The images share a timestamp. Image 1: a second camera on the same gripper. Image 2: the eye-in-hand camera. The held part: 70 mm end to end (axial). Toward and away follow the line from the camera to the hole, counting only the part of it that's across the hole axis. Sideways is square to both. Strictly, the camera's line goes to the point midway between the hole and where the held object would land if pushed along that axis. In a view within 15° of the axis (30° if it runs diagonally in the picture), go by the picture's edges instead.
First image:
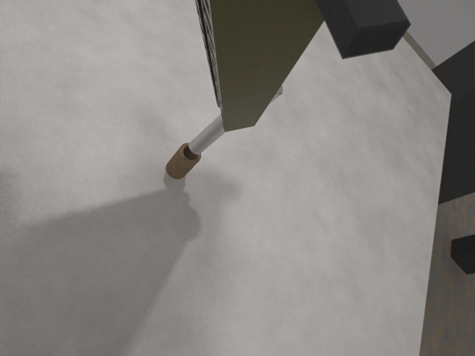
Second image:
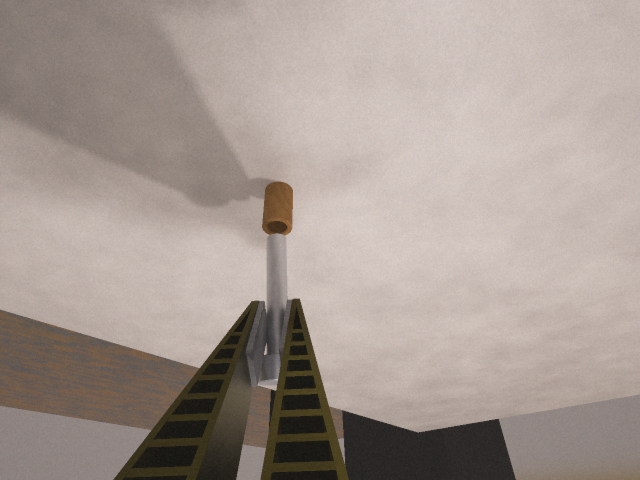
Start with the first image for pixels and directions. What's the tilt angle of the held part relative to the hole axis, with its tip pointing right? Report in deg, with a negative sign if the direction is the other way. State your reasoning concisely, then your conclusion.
Tip at (195, 147)
20 mm back along its center line: (213, 131)
If it were straight, that would be at (209, 131)
The difference has a component of 3.2 px right
At about 1.66 px/mm, that's 3.2 / 1.66 = 1.9 mm
Its rear end leans asin(1.9 / 20) = 5° that way, so its tip points left
Answer: -5
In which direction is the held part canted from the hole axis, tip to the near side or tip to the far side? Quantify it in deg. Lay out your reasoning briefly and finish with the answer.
If it were straight, the held part would be seen about 40° from end-on
It's seen about 48° from end-on
Its rear end leans 48 - 40 = 8° to the far side, so its tip points to the near side
Answer: near side, 8 deg
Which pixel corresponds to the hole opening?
(190, 152)
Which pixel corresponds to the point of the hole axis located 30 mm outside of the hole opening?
(211, 129)
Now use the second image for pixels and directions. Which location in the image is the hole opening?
(277, 228)
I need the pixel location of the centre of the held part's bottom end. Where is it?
(276, 238)
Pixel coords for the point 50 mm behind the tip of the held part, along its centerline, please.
(277, 335)
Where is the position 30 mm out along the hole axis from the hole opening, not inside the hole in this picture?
(274, 276)
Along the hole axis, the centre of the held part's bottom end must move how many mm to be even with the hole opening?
6.8 mm
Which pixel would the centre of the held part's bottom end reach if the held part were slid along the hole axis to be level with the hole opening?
(277, 228)
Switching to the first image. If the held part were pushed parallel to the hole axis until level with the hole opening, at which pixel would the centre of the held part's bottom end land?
(191, 152)
